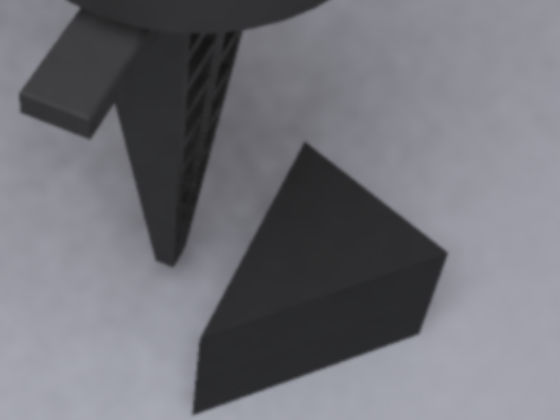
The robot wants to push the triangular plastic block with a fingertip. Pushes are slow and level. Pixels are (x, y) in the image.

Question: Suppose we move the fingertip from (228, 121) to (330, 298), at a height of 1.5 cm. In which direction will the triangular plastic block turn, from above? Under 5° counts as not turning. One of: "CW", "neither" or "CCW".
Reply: CW
